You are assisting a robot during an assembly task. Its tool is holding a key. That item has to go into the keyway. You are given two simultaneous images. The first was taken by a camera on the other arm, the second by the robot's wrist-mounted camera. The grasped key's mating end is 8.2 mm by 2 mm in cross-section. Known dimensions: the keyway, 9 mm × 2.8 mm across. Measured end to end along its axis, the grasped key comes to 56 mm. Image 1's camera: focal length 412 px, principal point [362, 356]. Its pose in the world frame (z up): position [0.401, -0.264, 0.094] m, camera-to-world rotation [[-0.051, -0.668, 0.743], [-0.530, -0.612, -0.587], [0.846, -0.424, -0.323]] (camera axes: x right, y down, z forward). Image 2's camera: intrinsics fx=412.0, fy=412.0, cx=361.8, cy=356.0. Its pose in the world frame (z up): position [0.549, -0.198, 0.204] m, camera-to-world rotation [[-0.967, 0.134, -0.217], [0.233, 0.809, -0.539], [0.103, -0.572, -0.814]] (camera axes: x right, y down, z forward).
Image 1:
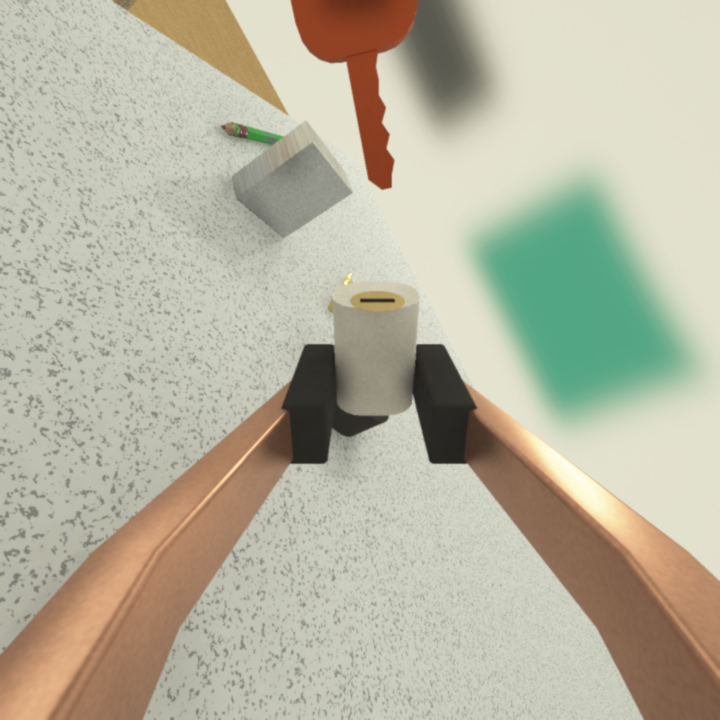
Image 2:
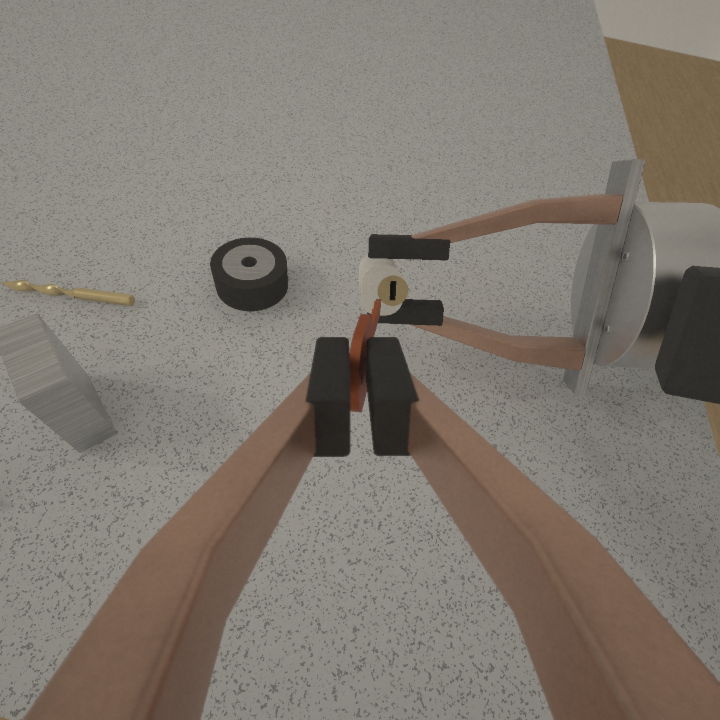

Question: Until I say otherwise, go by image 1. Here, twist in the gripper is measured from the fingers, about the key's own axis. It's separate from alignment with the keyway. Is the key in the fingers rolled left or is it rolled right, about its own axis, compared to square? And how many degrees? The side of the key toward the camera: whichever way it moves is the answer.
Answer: right, 1 deg
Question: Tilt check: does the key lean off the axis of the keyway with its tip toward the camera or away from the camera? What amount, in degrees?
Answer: toward, 11 deg
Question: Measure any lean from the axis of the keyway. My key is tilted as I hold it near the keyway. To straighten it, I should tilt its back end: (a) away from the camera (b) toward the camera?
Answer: b
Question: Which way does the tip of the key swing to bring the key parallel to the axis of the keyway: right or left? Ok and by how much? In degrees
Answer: left, 12 deg
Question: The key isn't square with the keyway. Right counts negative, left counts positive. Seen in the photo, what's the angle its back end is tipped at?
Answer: 12°
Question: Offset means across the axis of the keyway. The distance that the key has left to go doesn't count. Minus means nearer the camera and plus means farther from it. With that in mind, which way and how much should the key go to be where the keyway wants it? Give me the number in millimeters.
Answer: -8.6 mm
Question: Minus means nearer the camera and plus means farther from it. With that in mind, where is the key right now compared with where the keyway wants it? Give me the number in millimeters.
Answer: +8.6 mm
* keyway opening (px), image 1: [377, 300]
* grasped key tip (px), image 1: [386, 188]
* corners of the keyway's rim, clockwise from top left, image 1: [360, 298], [394, 298], [395, 302], [360, 302]
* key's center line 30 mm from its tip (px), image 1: [362, 47]
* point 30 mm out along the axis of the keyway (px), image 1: [379, 175]
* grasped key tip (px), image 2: [378, 301]
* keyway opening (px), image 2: [392, 290]
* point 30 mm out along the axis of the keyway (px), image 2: [401, 309]
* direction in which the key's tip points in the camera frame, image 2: [0.16, -0.56, 0.81]
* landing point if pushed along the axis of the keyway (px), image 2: [374, 286]
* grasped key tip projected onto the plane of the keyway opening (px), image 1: [384, 289]
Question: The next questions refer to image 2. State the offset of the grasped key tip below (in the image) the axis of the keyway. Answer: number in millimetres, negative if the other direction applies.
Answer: -2.2
